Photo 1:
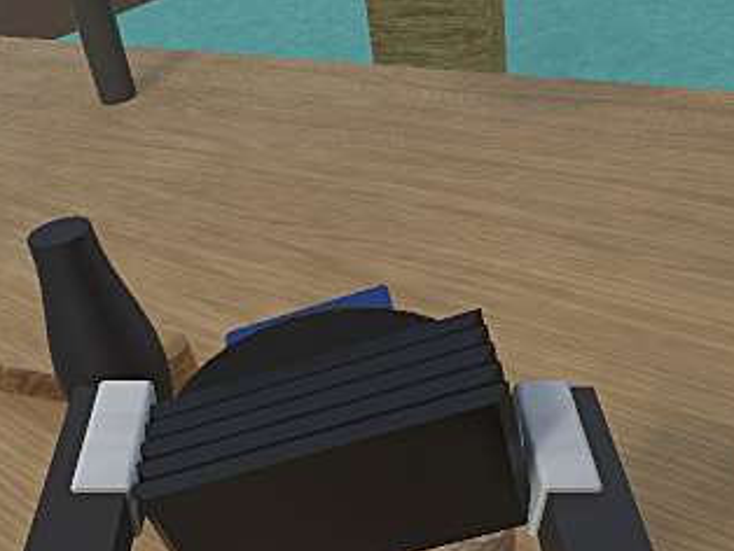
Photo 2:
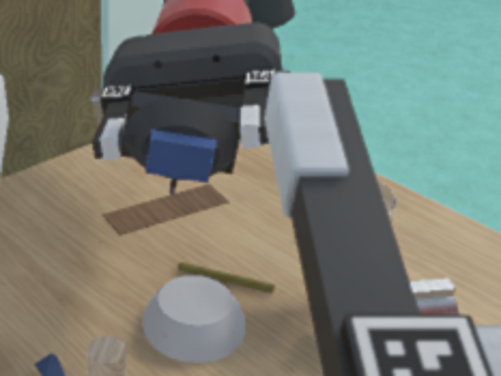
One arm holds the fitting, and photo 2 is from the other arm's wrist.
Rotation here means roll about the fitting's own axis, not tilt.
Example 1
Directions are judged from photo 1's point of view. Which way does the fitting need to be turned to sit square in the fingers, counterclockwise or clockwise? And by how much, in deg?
clockwise, 18°

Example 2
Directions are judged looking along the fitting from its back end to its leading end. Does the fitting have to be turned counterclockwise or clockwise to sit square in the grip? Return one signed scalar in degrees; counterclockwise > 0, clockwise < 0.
-18

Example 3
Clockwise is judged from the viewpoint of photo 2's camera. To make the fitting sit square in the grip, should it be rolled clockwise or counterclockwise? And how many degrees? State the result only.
counterclockwise, 18°

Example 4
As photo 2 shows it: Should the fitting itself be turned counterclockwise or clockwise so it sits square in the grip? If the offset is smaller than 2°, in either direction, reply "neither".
counterclockwise

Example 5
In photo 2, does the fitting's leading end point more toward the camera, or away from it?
toward
